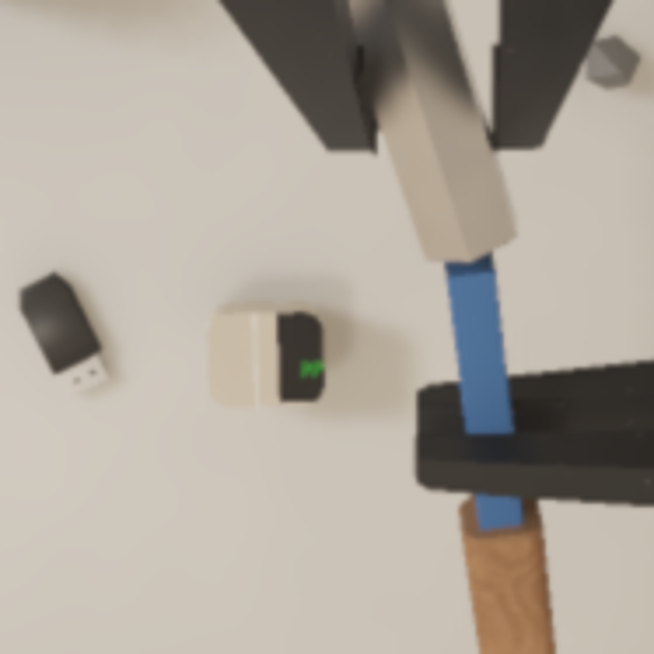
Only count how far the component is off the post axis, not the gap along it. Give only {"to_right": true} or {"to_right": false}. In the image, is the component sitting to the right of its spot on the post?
{"to_right": true}

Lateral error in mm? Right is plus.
0.7 mm

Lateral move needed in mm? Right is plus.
-0.7 mm

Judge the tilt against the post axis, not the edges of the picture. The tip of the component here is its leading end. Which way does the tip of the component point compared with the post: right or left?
Right
